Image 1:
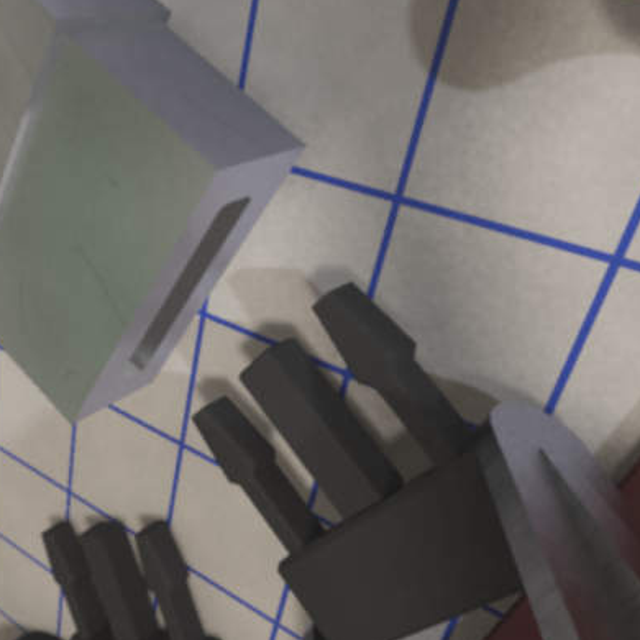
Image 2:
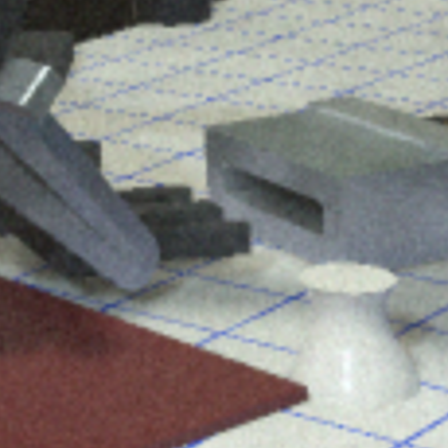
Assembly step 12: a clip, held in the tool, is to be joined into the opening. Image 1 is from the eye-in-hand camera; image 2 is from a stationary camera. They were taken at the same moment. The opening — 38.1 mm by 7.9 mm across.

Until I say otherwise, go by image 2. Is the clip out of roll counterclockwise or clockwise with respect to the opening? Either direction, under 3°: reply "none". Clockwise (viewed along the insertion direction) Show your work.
Across its leading end, its midline runs from (217, 203) to (217, 233)
Matched to the opening, that would run from (217, 203) to (217, 233)
So it's rolled about 0°
Answer: none

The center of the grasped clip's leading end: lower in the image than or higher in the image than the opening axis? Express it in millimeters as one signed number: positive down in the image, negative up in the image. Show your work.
Leading end at (217, 218), opening at (271, 198)
Gap along the axis ≈ 15.9 mm
Pushed straight in, it lands at (278, 207)
Its miss has a component of 10.5 px down in the image
Scale that way ≈ 4.59 px/mm
Offset = 10.5 / 4.59 = 2.3 mm
Answer: 2.3

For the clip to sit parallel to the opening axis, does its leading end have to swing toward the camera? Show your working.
Leading end at (217, 218)
30 mm back along its center line: (90, 227)
If it were straight, that would be at (99, 239)
The difference has a component of 7.8 px away from the camera
At about 2.13 px/mm, that's 7.8 / 2.13 = 3.7 mm
Its rear end leans asin(3.7 / 30) = 7° that way, so its leading end points toward the camera
Answer: No

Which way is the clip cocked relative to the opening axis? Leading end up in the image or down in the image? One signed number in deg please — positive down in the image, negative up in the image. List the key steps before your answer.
Leading end at (217, 218)
30 mm back along its center line: (90, 227)
If it were straight, that would be at (99, 239)
The difference has a component of 12.7 px up in the image
At about 4.7 px/mm, that's 12.7 / 4.7 = 2.7 mm
Its rear end leans asin(2.7 / 30) = 5° that way, so its leading end points down in the image
Answer: 5

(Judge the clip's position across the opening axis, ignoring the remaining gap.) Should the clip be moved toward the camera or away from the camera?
away from the camera

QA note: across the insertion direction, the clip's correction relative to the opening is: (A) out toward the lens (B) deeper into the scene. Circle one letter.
B
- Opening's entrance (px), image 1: (178, 298)
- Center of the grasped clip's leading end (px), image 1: (264, 355)
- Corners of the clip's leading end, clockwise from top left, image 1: (189, 419), (327, 291), (354, 280), (214, 405)
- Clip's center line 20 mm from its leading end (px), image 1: (348, 466)
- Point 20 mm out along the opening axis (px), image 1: (269, 389)
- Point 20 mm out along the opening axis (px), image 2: (194, 211)
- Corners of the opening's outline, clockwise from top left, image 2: (222, 161), (322, 202), (324, 237), (224, 194)
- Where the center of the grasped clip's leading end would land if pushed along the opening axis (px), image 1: (191, 284)

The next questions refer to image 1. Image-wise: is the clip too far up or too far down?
Too far up

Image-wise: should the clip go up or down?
Down
